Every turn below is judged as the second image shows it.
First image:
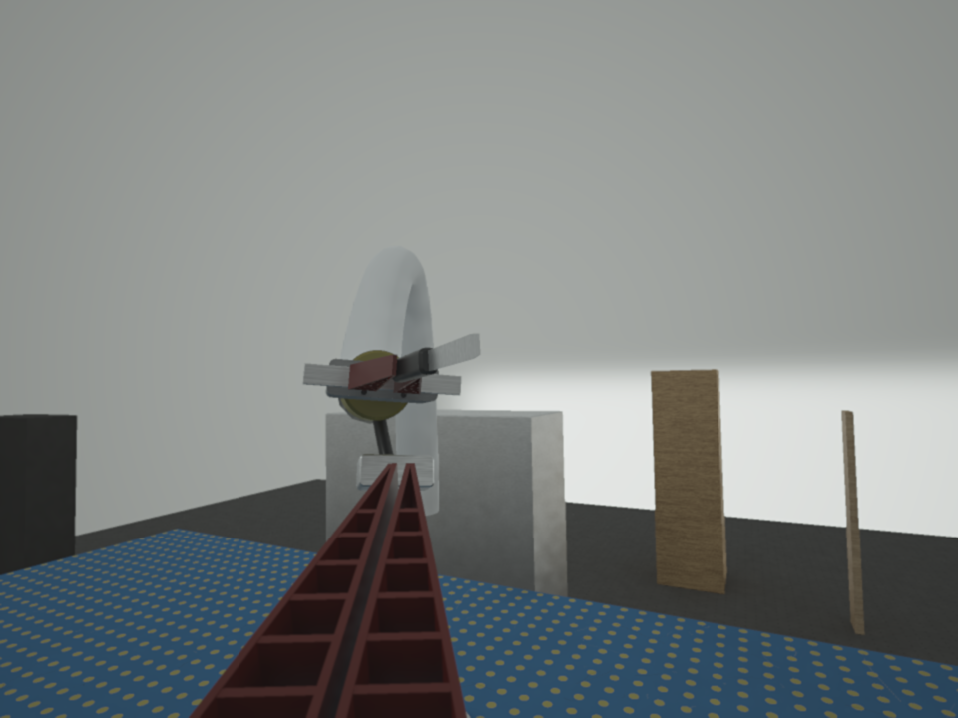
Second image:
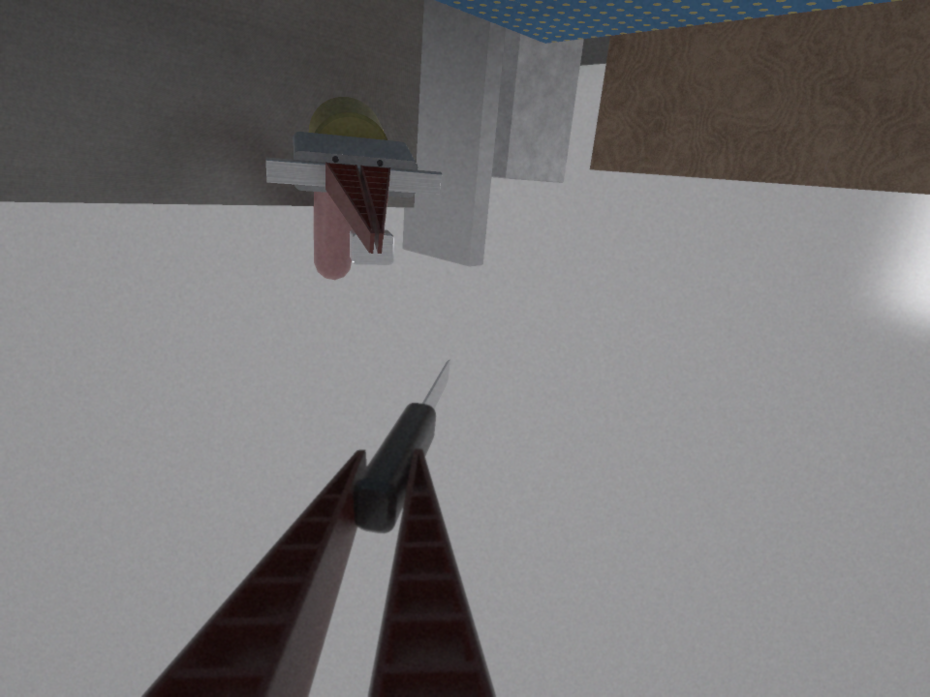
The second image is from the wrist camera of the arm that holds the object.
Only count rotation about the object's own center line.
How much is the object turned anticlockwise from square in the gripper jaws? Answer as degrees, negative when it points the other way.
-7
